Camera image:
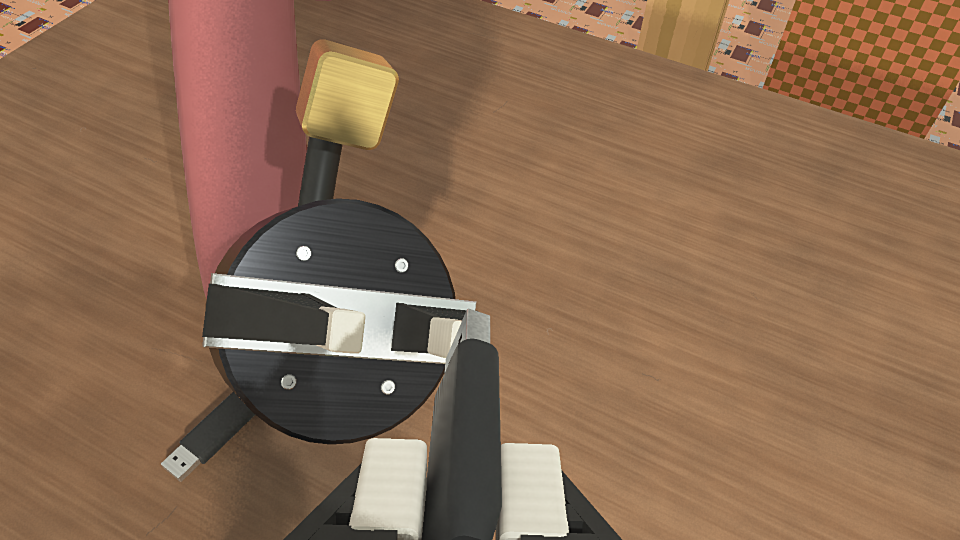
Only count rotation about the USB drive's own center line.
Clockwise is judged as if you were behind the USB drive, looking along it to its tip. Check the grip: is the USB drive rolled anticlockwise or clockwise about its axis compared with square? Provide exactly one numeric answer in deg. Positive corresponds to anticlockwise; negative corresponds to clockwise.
-18
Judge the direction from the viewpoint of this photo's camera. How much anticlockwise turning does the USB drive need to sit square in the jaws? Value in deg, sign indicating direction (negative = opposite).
18
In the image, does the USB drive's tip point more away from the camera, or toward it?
away
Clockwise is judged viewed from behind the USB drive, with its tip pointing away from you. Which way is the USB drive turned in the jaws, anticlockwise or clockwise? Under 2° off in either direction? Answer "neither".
clockwise
